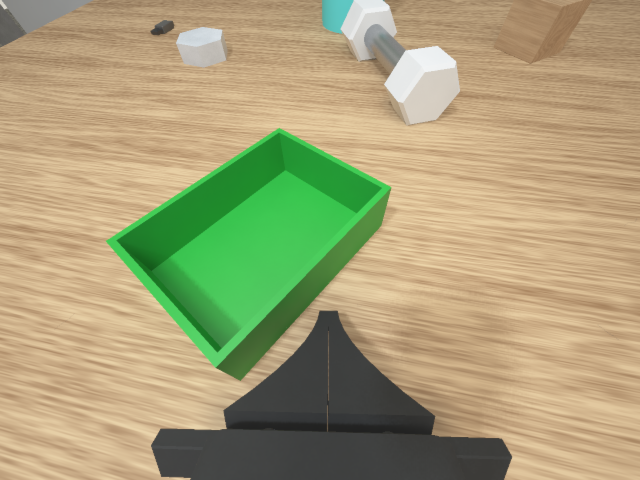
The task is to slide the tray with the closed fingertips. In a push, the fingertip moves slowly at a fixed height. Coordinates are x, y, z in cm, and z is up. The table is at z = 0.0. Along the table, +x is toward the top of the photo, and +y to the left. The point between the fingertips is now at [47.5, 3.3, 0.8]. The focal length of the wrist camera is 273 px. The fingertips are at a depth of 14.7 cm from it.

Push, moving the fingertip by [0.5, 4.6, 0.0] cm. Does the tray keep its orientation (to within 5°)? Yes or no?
No

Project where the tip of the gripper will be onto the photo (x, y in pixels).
[244, 314]

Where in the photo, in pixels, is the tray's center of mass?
[264, 237]

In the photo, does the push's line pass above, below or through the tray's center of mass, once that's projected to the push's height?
Below it
